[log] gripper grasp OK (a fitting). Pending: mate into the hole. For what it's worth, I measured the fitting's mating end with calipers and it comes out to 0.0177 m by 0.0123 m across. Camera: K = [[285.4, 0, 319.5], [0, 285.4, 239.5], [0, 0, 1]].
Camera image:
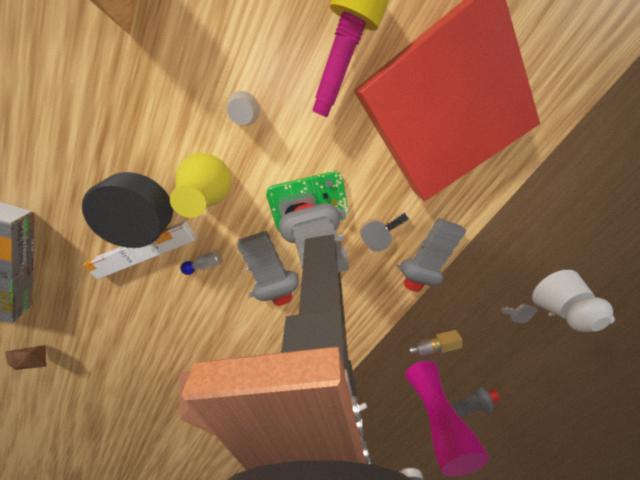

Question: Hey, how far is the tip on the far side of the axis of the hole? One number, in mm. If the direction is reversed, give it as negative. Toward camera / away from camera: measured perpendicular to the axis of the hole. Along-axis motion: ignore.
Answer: -0.9
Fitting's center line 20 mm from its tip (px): [310, 225]
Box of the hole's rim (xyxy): [285, 202, 313, 223]
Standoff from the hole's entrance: 0.9 mm
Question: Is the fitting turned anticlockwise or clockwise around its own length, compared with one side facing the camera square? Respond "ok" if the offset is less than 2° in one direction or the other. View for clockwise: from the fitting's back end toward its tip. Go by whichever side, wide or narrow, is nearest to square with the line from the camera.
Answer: Clockwise
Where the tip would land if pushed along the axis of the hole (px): [305, 211]
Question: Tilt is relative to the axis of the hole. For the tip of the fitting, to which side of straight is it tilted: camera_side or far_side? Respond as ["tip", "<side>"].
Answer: ["tip", "camera_side"]
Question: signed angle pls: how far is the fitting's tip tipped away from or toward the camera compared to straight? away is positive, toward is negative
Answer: -2°
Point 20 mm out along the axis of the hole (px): [300, 226]
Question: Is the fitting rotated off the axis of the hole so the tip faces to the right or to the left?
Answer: Left
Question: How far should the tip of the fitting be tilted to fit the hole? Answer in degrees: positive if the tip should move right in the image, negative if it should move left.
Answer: +5°
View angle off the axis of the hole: 25°
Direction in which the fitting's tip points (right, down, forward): [-0.21, -0.52, 0.83]
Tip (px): [305, 211]
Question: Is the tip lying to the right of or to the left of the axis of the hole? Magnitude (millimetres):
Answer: 4.5 mm right
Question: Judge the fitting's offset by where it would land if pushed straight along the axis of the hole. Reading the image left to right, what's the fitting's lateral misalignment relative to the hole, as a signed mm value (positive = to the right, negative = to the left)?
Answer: +4.5 mm
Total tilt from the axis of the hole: 6°
